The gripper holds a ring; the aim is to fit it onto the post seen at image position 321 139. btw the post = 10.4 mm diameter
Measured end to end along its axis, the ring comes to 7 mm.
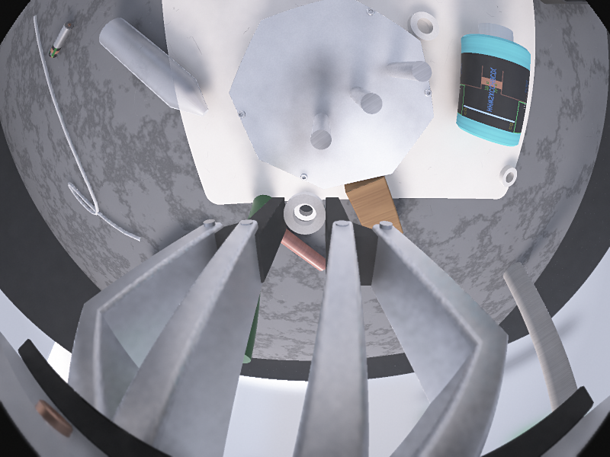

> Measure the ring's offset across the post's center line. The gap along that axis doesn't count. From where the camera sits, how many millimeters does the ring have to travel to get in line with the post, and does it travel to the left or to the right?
4.7 mm, to the right

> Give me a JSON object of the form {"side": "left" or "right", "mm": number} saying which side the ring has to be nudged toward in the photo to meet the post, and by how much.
{"side": "right", "mm": 4.7}

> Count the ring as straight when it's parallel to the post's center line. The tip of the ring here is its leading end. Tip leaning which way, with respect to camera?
Away from the camera.

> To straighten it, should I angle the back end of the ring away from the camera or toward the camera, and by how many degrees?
Away from the camera, 18 degrees

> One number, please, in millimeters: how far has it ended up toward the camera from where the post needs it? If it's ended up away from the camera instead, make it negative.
-40.5 mm

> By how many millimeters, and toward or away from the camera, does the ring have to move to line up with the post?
40.5 mm toward the camera.
